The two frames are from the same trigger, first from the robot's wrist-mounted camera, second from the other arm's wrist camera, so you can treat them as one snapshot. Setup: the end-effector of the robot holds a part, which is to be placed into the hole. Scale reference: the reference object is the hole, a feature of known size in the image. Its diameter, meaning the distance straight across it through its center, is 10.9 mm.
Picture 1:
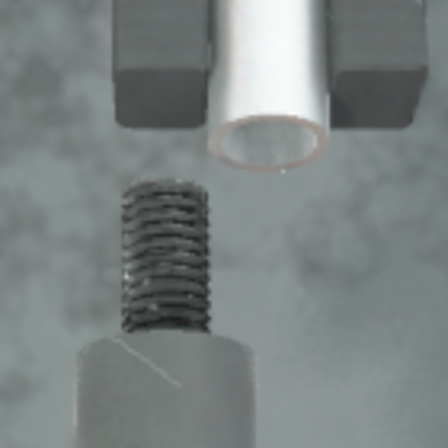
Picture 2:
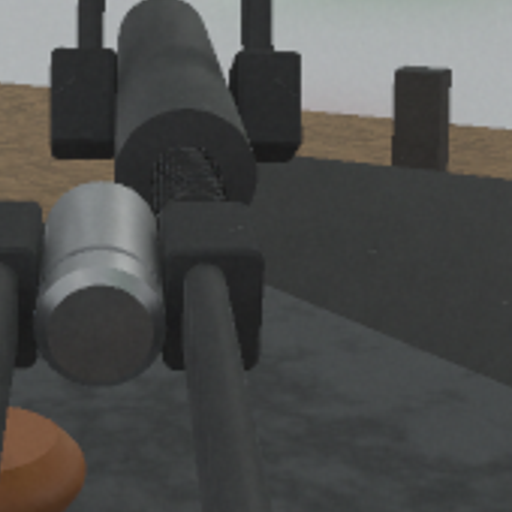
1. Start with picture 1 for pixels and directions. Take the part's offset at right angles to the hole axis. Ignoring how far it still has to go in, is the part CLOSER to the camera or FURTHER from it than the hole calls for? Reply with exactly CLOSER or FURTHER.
FURTHER
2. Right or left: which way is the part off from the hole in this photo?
It's off to the left.
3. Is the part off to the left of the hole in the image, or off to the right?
It's off to the left.
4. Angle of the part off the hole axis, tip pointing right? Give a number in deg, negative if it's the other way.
0
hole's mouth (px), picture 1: [269, 143]
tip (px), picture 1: [165, 193]
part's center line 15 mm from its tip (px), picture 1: [166, 321]
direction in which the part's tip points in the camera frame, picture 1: [-0.01, -0.99, 0.16]
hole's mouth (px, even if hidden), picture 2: [101, 234]
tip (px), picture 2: [194, 228]
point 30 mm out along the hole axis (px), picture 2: [102, 157]
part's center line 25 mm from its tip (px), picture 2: [183, 165]
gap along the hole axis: 5.5 mm
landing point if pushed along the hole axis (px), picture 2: [197, 244]
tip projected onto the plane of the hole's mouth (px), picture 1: [164, 148]
